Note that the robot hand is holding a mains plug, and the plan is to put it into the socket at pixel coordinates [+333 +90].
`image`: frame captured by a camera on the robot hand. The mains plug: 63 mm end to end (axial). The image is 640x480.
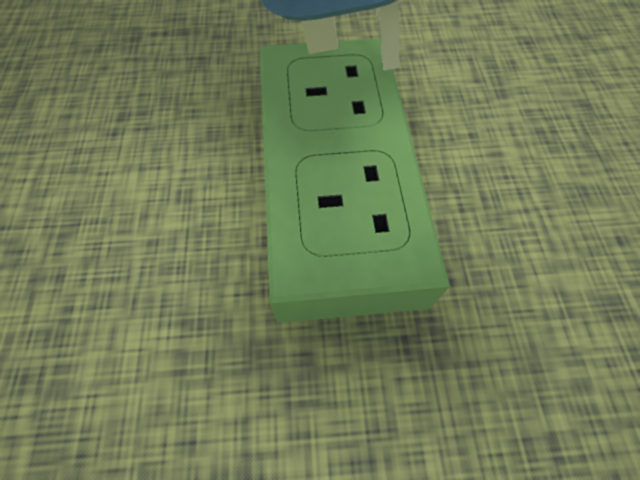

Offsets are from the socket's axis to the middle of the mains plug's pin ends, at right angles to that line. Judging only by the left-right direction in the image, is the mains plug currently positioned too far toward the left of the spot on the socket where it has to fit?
No
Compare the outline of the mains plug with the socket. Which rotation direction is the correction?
Counterclockwise
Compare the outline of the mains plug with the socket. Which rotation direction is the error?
Clockwise
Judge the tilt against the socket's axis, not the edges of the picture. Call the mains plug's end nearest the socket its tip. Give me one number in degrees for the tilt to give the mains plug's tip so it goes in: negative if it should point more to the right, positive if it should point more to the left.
+11°
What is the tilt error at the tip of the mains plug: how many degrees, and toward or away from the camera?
5° toward the camera
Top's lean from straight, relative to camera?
5° away from the camera.
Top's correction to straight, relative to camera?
5° toward the camera.
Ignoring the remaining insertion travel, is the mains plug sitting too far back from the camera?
No.
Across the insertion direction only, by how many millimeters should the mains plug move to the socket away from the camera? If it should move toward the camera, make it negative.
+39.2 mm
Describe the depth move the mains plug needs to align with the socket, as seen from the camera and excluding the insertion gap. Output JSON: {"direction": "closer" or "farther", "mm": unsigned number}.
{"direction": "farther", "mm": 39.2}
